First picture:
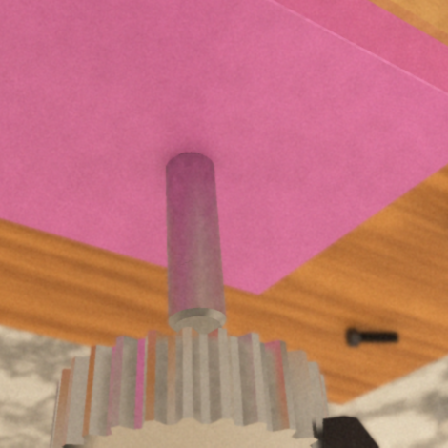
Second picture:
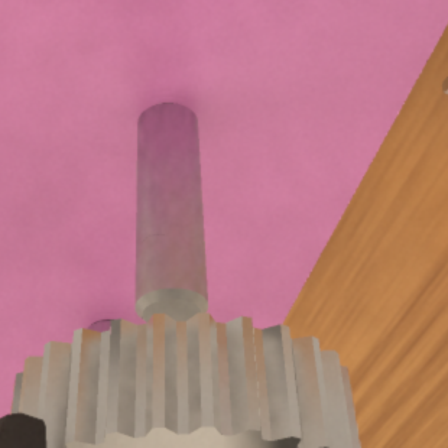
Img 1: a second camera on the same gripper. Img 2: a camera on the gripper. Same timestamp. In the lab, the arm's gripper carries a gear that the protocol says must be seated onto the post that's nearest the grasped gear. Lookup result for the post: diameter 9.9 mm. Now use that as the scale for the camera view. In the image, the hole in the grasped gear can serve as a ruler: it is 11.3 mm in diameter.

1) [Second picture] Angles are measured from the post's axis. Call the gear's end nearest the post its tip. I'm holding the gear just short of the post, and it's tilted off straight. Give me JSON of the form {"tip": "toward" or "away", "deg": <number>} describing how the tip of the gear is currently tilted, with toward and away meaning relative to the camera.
{"tip": "toward", "deg": 2}
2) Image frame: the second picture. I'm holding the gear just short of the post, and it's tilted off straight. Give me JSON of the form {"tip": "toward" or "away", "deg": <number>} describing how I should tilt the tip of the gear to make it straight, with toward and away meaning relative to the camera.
{"tip": "away", "deg": 2}
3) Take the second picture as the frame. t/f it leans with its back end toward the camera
false
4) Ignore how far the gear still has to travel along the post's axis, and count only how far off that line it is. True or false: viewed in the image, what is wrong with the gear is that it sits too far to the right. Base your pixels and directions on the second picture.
True
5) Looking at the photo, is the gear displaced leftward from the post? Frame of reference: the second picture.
No
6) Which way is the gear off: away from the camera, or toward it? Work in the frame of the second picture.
away
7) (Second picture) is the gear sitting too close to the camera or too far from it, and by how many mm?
too far from the camera, 1.2 mm
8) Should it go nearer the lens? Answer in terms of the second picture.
Yes
